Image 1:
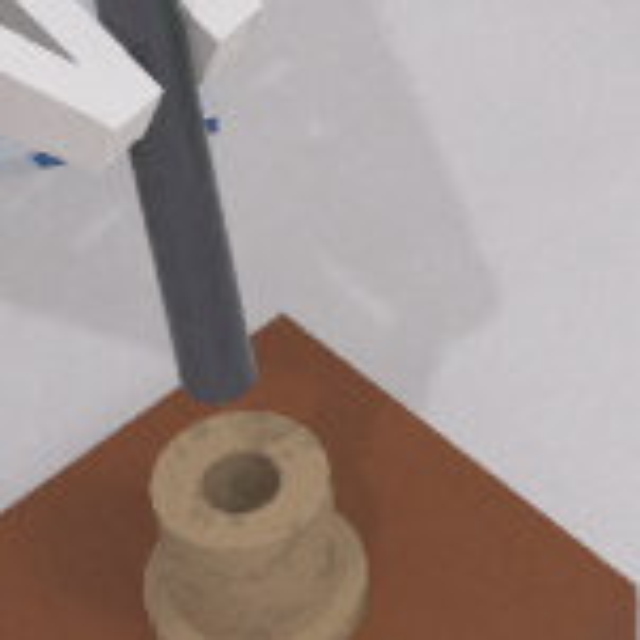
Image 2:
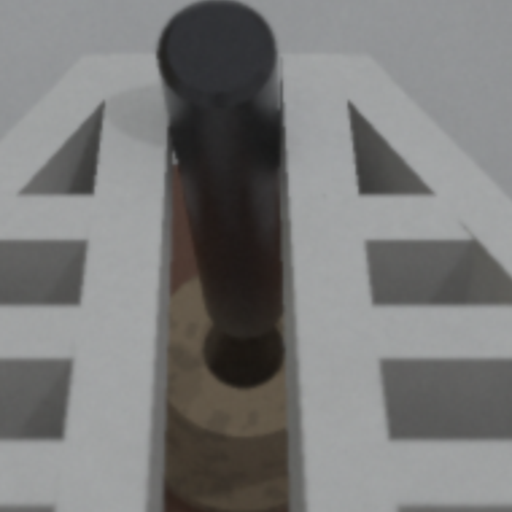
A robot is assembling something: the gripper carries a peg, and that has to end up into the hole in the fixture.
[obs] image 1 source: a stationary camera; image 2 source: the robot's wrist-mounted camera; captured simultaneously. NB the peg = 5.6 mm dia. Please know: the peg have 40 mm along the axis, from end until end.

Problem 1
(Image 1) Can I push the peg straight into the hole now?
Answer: No. Tilt the peg's back end 2° right and 6° towards the camera, pivoting on its tip. Then guide it straight in.

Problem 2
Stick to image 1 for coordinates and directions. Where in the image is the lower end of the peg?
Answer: (219, 383)

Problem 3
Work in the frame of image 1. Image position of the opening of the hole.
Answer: (240, 478)

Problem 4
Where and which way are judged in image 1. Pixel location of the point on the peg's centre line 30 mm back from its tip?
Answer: (149, 56)

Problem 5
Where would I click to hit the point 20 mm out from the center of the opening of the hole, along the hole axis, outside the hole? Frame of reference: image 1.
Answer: (212, 298)

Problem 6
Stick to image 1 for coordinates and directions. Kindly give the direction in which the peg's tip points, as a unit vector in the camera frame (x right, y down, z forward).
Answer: [0.09, 0.78, 0.61]

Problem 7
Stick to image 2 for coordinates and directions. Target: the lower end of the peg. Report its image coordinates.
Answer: (245, 300)

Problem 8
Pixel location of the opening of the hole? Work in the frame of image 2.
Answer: (243, 348)

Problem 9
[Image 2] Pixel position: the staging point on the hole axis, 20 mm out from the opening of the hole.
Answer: (246, 232)

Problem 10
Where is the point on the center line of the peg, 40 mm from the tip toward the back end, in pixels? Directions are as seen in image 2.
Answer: (216, 51)

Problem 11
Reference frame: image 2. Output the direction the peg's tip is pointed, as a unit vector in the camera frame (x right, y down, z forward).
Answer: [0.04, 0.35, 0.94]

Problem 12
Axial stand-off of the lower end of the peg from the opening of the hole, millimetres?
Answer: 10.5 mm

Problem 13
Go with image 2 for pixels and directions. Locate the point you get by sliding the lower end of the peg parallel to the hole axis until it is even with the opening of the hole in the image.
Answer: (243, 356)

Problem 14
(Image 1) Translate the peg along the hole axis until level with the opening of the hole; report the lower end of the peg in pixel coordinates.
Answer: (234, 475)
